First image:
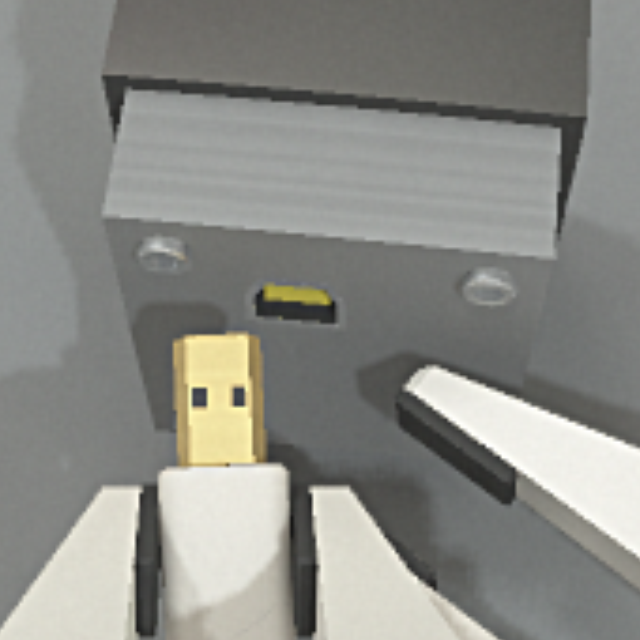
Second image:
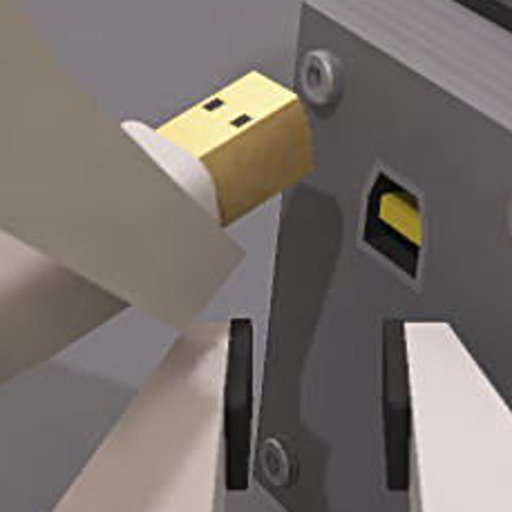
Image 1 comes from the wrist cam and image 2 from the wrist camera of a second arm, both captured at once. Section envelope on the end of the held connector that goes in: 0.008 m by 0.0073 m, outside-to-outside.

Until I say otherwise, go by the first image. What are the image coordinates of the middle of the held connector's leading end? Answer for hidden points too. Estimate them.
(216, 339)

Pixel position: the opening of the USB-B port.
(295, 303)

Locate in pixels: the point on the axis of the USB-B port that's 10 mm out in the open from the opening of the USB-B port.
(283, 396)

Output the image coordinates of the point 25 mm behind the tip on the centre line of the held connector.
(229, 611)

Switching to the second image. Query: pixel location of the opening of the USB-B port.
(393, 222)

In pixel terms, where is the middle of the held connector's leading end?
(282, 116)

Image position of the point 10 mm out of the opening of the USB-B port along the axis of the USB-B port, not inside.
(299, 241)

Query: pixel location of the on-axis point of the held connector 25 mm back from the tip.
(51, 259)

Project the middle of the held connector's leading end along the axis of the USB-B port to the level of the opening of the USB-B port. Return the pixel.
(366, 102)

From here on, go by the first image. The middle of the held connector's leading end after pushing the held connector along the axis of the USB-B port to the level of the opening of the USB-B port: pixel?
(229, 255)

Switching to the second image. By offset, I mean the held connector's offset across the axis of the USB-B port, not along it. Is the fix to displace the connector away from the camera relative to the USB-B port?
No

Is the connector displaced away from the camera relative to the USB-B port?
Yes

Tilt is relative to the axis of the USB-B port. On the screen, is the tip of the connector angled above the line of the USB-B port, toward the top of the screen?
Yes

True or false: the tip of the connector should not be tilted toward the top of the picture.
True

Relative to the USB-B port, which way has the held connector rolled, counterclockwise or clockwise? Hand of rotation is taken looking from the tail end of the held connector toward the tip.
clockwise

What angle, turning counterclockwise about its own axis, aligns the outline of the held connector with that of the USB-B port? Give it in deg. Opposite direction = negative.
4

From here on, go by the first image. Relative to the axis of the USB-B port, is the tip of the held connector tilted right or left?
left

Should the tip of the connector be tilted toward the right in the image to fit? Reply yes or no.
yes
